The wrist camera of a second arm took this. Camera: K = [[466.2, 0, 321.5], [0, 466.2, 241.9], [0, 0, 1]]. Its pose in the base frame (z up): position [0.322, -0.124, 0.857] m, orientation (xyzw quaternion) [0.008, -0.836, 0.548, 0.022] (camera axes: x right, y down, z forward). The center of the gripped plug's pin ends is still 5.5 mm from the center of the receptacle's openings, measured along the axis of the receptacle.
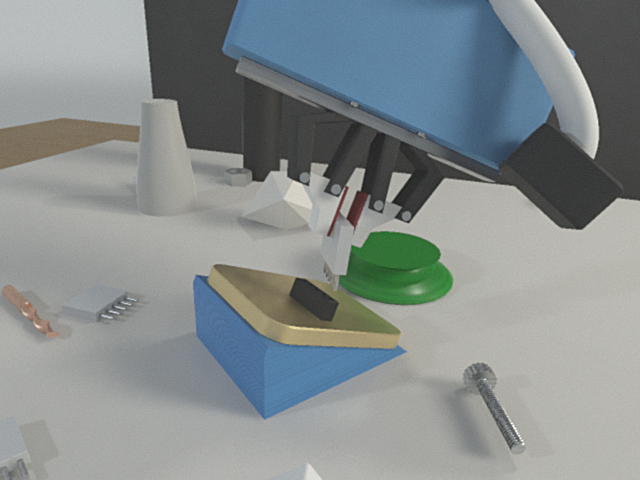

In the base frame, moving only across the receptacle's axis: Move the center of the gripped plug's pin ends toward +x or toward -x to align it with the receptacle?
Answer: +x
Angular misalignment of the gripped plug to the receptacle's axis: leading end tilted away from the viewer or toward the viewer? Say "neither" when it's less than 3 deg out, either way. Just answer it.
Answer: Away
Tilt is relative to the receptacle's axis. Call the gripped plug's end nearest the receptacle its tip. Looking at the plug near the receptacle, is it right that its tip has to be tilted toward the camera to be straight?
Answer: Yes
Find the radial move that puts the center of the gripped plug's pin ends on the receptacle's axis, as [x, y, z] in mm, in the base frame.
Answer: [4.2, 2.0, 2.0]
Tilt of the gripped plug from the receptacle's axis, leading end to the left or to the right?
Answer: Right
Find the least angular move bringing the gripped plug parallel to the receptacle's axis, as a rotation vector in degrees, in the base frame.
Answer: [9, -13, 0]
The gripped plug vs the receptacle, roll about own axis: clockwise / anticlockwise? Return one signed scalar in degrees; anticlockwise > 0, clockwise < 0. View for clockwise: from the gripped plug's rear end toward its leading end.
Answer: -24.0
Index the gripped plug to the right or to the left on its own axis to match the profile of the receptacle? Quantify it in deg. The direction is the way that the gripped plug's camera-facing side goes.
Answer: Right, 24.0 deg
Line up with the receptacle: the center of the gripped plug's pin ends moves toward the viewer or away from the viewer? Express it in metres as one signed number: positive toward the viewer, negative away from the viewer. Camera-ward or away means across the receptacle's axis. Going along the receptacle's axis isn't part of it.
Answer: 0.0029
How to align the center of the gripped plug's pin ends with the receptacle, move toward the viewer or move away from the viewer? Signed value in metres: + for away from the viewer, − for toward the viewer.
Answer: -0.0029
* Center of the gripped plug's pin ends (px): (329, 280)
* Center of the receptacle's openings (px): (317, 289)
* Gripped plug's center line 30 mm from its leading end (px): (339, 222)
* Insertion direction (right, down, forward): [-0.36, 0.92, 0.14]
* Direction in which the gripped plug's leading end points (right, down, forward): [-0.14, 0.94, 0.32]
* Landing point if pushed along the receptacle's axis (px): (325, 291)
